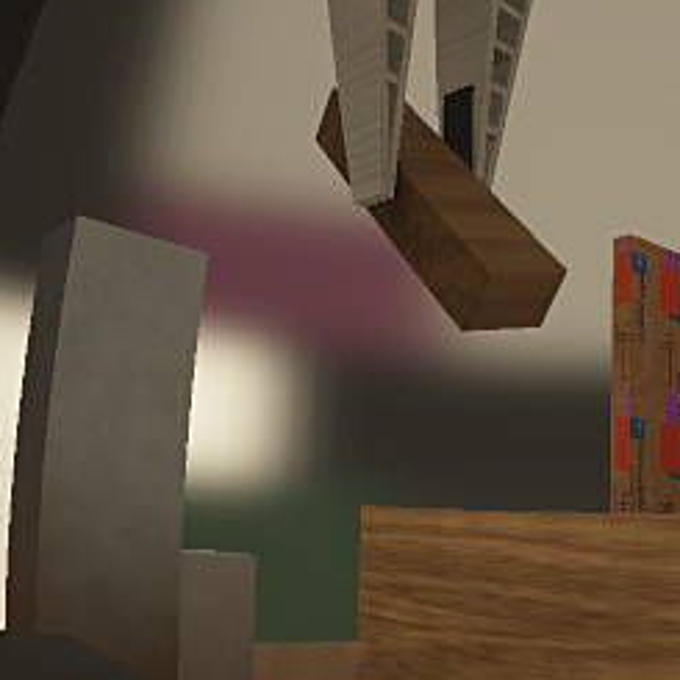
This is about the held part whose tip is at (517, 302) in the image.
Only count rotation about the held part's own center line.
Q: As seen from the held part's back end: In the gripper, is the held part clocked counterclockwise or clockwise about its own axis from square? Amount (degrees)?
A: clockwise, 17 degrees

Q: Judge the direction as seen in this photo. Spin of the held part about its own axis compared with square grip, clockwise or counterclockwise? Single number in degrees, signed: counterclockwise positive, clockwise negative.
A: 17

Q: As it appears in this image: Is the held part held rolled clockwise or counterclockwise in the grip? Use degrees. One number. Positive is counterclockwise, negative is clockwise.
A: 17

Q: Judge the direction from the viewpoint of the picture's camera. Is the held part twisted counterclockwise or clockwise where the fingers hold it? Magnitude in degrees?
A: counterclockwise, 17 degrees
